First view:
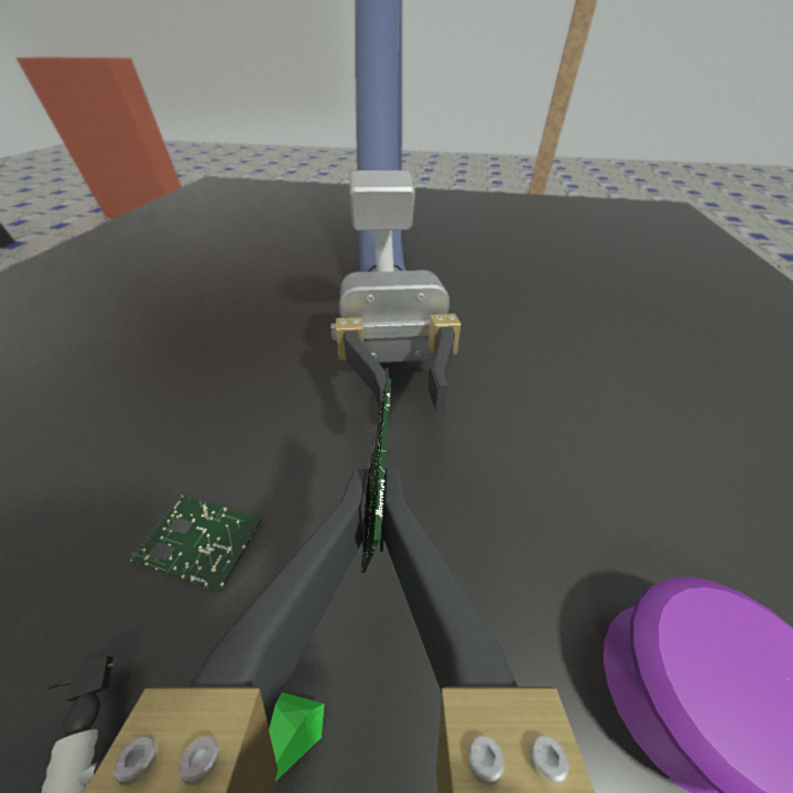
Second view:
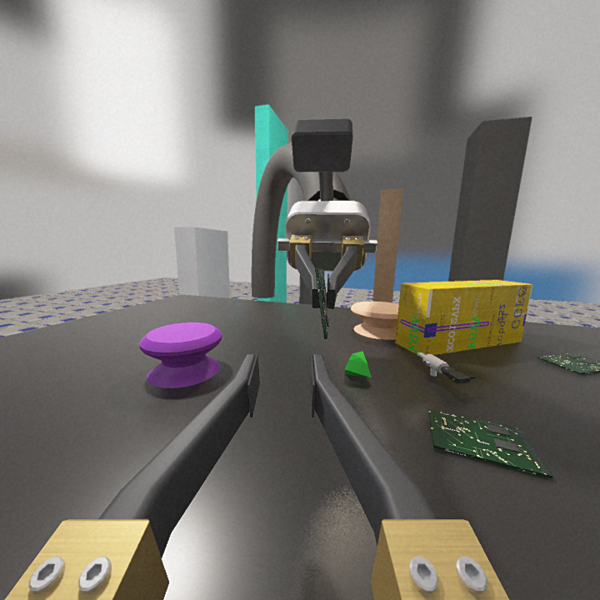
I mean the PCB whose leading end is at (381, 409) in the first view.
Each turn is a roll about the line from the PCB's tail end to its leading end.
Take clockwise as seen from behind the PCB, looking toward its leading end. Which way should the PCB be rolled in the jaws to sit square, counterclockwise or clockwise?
counterclockwise
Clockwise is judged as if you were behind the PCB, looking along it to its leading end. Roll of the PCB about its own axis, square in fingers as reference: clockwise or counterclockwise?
clockwise
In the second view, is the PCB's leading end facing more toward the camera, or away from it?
toward
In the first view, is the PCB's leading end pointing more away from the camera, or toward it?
away
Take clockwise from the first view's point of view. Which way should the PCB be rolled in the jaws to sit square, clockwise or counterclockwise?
counterclockwise
